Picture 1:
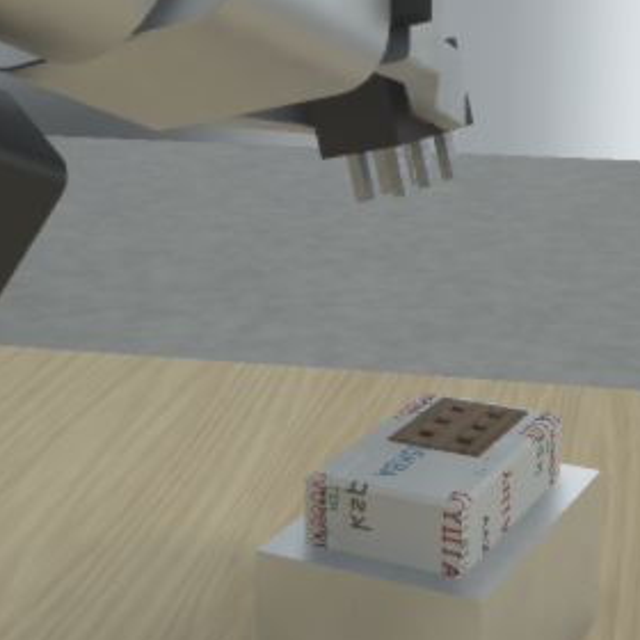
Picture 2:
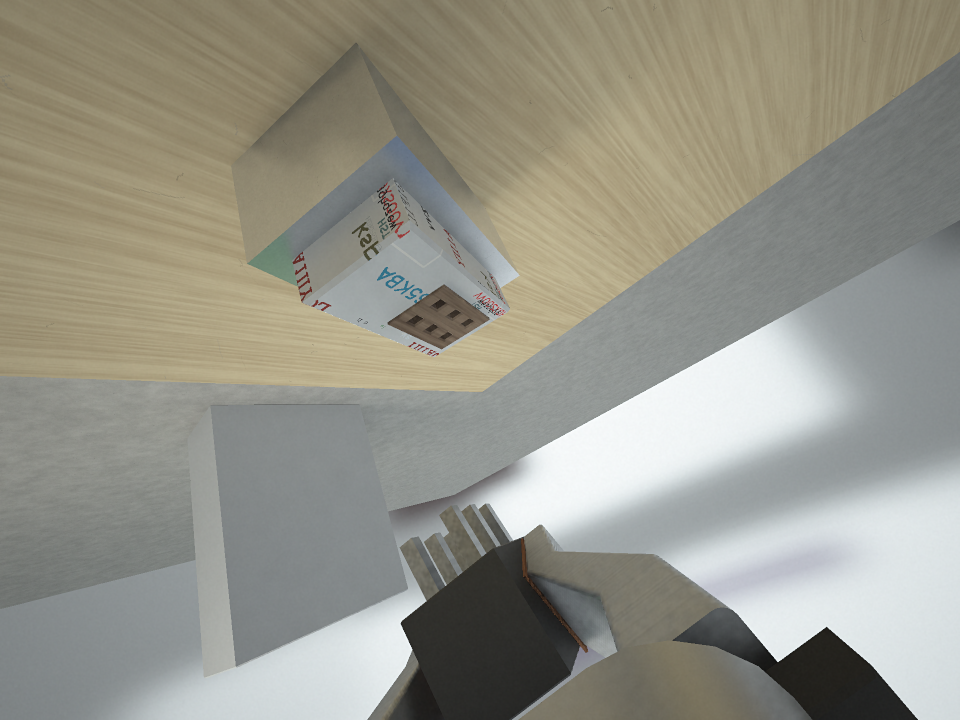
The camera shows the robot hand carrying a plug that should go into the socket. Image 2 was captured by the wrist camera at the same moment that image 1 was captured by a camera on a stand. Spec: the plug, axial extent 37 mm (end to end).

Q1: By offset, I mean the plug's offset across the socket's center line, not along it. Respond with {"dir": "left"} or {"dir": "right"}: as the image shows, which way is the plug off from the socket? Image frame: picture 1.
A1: {"dir": "left"}

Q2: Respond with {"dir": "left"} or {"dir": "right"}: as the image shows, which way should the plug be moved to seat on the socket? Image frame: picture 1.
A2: {"dir": "right"}

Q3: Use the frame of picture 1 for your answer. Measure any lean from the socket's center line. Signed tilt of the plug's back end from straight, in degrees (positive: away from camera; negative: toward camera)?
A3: +6°

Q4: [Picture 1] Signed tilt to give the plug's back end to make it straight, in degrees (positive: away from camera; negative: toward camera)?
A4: -6°

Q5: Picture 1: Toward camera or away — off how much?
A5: 39.6 mm toward the camera.

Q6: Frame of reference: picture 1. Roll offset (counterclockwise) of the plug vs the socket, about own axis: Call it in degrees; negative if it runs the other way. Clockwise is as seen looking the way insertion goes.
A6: -8

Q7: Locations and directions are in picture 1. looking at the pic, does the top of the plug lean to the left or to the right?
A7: left

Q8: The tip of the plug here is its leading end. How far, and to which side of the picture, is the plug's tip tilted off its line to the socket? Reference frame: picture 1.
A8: 13° to the right
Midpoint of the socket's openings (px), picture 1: (459, 423)
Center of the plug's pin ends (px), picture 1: (409, 189)
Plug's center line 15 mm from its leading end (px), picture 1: (397, 134)
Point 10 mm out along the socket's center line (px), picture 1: (460, 391)
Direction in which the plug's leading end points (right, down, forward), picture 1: [0.21, 0.98, 0.04]
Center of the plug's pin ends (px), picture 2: (449, 522)
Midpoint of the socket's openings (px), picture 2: (443, 322)
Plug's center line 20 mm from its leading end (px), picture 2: (493, 597)
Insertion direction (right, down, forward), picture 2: [-0.36, -0.85, 0.40]
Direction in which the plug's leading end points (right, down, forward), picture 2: [-0.55, -0.70, 0.45]
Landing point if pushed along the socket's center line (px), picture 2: (373, 287)
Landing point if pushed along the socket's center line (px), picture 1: (405, 472)

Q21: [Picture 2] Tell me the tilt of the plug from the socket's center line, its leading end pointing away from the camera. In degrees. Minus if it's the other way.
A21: 6
